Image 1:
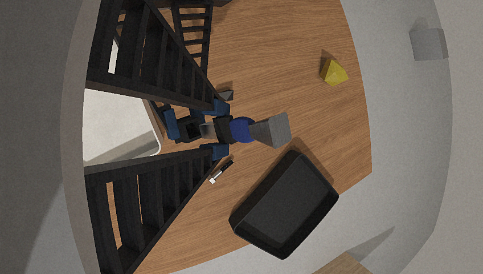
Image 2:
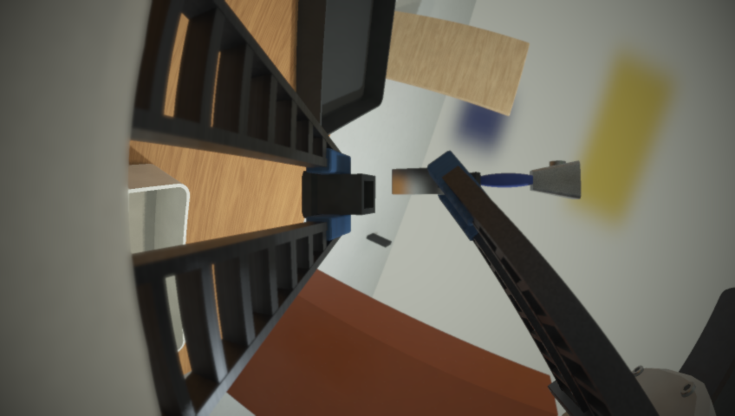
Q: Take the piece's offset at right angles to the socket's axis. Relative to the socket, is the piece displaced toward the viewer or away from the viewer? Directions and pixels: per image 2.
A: Away from the viewer
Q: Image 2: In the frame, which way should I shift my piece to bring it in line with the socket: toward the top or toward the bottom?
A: bottom
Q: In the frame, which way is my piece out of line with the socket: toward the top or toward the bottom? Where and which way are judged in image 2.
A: top
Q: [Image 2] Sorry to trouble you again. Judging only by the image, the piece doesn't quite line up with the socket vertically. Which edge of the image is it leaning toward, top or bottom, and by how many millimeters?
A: Top, 4 mm
